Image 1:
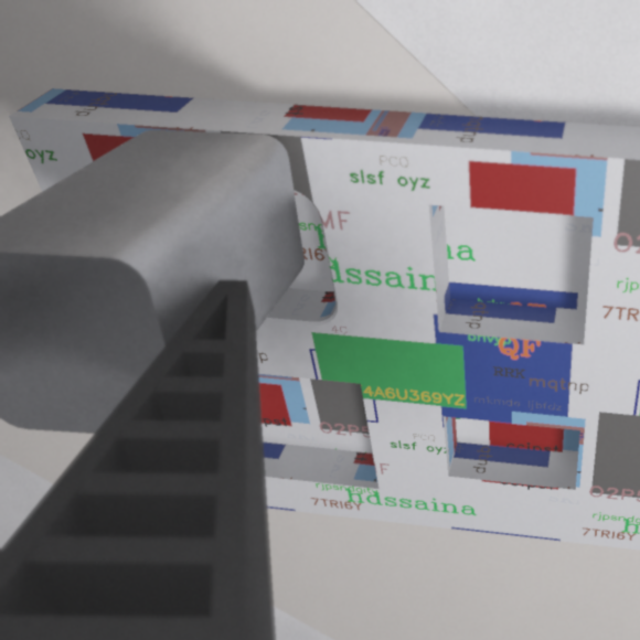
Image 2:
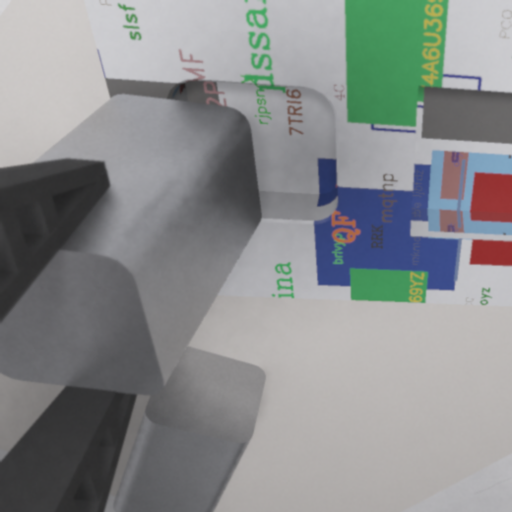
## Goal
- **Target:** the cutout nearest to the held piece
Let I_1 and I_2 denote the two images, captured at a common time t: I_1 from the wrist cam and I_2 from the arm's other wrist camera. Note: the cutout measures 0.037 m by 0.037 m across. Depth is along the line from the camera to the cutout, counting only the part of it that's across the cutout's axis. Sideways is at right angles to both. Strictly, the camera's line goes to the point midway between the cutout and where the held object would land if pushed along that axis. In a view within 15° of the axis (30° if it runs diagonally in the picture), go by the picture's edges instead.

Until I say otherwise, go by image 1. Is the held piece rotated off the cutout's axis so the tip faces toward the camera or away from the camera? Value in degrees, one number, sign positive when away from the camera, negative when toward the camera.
7

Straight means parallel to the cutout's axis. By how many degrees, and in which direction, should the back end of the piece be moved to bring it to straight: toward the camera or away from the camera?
7°, away from the camera

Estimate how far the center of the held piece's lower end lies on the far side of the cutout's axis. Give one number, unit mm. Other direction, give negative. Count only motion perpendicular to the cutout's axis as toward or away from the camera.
-11.1

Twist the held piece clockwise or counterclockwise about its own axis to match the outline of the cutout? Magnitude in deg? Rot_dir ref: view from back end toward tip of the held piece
Clockwise, 1°
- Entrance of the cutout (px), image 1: (249, 256)
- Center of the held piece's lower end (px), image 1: (222, 206)
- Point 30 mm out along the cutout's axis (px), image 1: (189, 339)
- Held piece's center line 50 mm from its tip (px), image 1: (88, 328)
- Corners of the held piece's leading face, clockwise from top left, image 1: (130, 129), (285, 135), (307, 277), (167, 270)
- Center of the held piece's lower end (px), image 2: (188, 165)
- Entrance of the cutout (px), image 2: (258, 157)
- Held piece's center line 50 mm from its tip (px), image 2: (76, 299)
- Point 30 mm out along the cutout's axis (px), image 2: (233, 231)
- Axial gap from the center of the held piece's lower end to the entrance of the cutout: 4.0 mm
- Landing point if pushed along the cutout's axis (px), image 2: (192, 156)
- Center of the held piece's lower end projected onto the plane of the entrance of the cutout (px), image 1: (230, 197)
